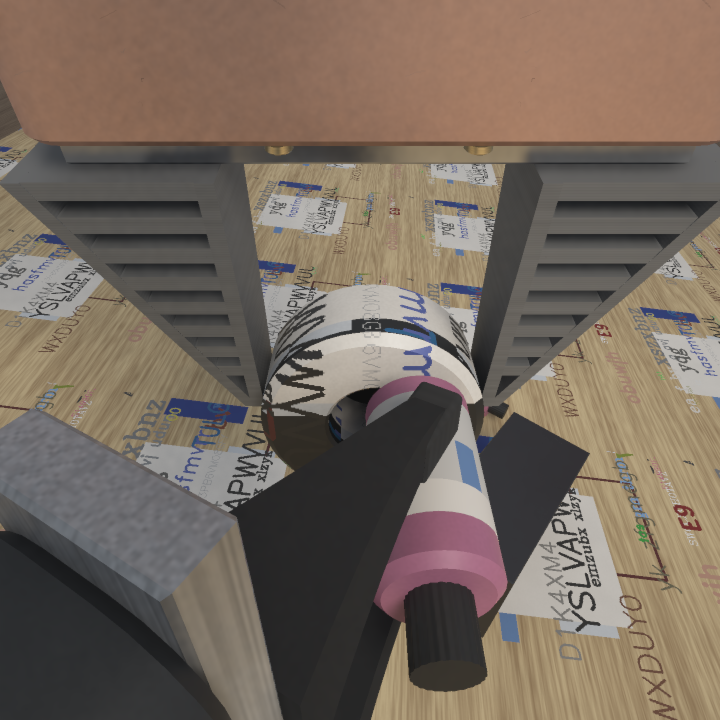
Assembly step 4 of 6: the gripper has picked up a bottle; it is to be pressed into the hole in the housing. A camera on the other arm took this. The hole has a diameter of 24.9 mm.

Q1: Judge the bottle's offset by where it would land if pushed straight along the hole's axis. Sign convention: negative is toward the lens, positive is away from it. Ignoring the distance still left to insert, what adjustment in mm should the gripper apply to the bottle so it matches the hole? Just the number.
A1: 9
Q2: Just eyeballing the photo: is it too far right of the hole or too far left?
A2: It's too far right.
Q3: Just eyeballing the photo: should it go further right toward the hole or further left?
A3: It should go further left.
